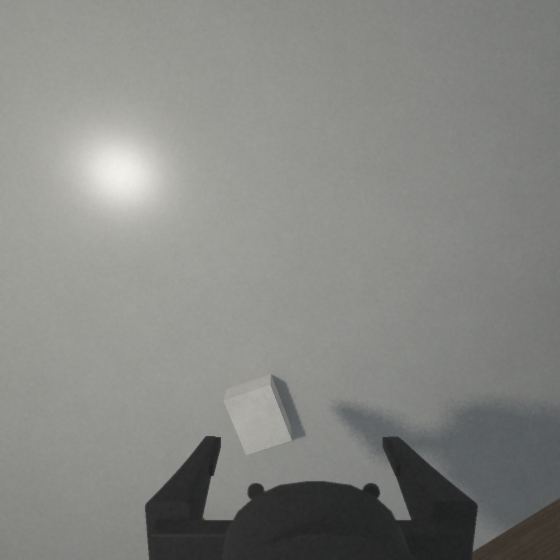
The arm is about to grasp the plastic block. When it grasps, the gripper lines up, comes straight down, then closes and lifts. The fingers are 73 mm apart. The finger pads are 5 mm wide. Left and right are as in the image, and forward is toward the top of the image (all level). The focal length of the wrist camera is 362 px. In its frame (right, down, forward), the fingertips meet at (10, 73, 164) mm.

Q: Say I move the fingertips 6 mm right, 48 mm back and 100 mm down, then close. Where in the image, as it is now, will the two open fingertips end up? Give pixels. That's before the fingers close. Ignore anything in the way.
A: (252, 416) and (349, 416)

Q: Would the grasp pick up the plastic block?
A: No
